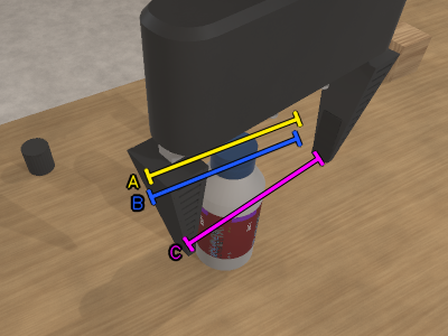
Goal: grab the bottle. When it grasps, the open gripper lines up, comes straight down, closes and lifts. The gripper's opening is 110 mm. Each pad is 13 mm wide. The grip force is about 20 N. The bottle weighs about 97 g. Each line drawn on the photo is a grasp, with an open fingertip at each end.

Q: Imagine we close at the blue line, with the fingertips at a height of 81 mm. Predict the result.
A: It's held firmly, and lifts cleanly.
